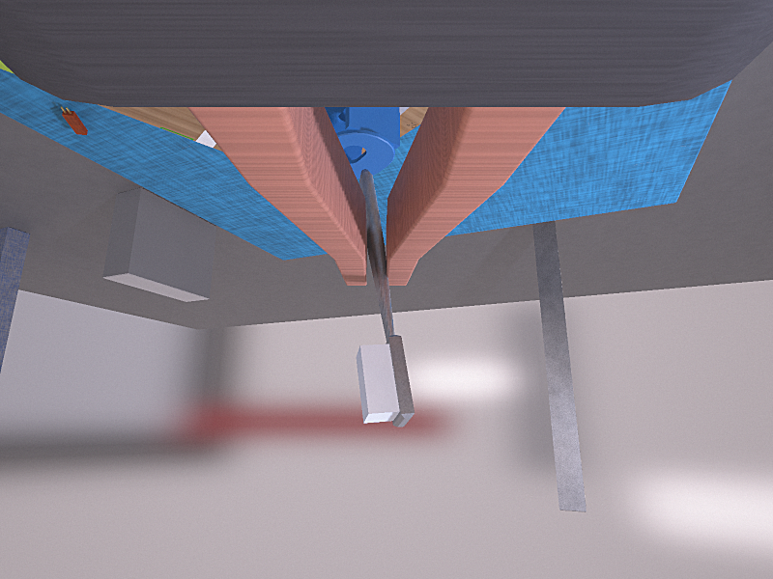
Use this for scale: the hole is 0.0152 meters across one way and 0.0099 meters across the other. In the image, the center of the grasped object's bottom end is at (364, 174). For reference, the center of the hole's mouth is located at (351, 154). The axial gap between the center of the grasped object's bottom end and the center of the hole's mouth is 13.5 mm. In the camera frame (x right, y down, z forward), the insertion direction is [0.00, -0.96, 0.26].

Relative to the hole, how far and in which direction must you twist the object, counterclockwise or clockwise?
Twist it 22.2° clockwise.

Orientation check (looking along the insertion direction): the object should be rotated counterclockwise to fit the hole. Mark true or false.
False

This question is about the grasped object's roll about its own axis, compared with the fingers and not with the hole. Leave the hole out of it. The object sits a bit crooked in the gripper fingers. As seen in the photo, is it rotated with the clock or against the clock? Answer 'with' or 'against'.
with

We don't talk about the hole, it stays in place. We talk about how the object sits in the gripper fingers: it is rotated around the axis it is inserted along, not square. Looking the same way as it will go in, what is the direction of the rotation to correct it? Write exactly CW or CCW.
CCW

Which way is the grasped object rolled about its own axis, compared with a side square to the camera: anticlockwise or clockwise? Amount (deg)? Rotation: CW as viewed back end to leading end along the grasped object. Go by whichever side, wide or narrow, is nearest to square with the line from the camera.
Clockwise, 15.7°

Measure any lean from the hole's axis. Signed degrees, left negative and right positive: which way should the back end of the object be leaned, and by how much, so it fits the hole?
-6.8°

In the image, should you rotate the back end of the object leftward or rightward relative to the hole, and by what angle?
Leftward, 6.8°

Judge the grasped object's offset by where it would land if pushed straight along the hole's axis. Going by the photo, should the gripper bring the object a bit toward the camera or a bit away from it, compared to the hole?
A bit away from the camera, 7.8 mm.

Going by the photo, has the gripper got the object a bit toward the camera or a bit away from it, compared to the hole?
A bit toward the camera, 7.8 mm.

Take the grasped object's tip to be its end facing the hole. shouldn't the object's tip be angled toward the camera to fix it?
yes

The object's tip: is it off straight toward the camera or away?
Away, by 16.2°.
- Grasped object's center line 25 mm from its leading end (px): (372, 222)
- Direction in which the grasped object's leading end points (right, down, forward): [-0.13, -0.85, 0.51]
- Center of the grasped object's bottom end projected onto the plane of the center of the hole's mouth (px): (364, 145)
